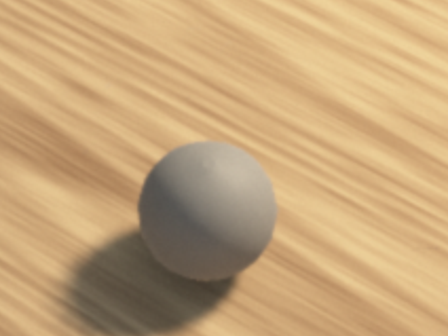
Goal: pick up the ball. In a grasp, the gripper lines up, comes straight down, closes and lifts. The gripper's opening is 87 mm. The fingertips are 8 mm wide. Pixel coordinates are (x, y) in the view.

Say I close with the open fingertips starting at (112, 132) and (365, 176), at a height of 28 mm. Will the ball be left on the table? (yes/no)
yes
